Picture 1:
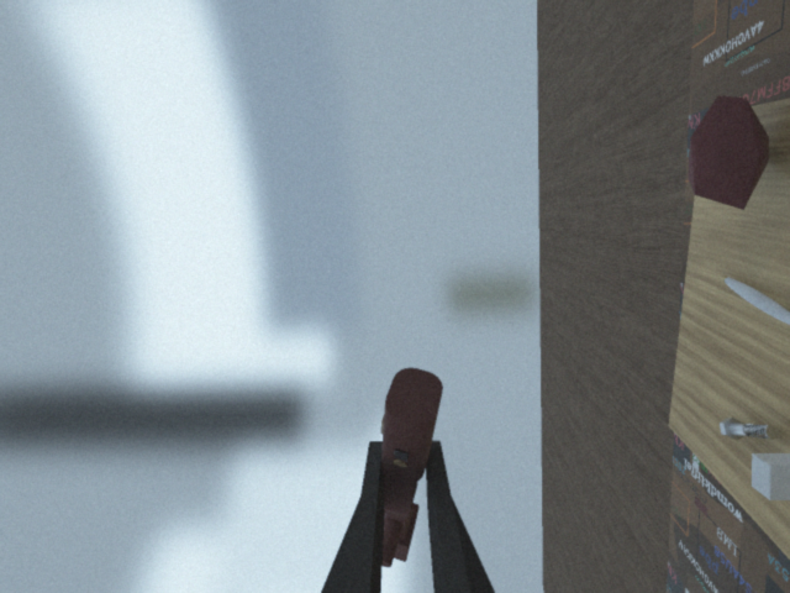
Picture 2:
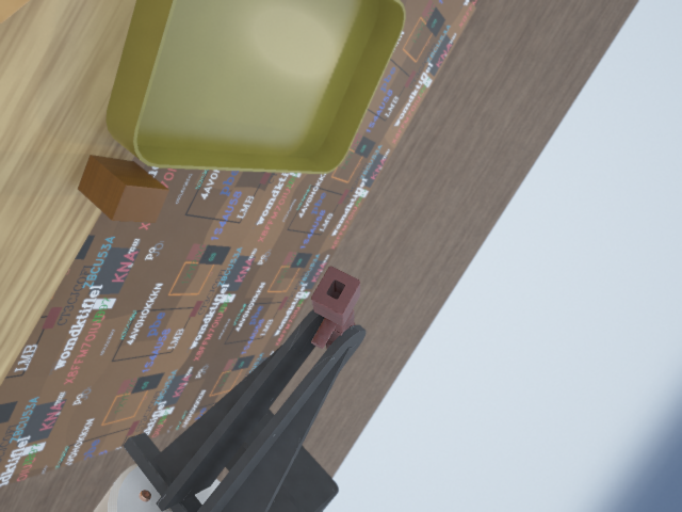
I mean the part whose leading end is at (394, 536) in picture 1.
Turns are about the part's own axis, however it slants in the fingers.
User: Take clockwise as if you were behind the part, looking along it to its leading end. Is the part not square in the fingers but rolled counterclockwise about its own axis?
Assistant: No
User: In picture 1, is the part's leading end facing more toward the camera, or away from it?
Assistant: Away
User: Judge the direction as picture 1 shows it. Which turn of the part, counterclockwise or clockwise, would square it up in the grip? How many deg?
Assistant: Counterclockwise, 17 degrees
